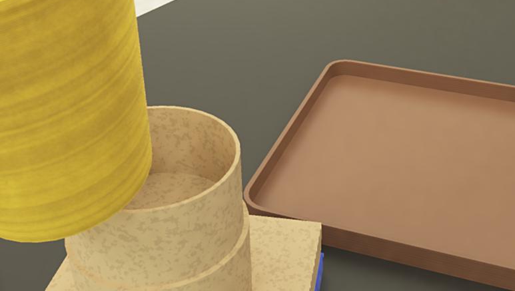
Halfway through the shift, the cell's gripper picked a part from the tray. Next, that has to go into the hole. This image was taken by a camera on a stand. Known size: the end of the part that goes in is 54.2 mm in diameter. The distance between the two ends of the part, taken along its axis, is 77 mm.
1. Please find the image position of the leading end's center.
(60, 168)
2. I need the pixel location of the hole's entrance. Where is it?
(148, 153)
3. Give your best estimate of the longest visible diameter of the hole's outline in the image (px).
179 px
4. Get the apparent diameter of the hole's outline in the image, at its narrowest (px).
99 px
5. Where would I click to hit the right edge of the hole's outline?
(233, 137)
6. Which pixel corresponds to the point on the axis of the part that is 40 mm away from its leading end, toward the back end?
(15, 60)
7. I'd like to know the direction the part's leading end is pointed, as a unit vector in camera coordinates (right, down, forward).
[0.06, 0.72, 0.69]
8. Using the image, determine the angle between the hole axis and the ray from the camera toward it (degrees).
56°
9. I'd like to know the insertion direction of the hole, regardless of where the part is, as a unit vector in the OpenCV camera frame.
[0.01, 0.84, 0.55]
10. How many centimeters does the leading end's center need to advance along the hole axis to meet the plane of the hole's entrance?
1.38 cm
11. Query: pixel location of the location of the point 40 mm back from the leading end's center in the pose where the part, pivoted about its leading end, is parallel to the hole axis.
(32, 46)
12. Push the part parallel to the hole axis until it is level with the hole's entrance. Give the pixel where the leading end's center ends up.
(69, 204)
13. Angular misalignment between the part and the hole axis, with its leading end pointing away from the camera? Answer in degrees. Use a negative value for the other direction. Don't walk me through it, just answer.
9
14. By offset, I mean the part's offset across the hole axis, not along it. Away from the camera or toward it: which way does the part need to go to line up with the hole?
away
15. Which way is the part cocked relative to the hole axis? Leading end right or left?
right
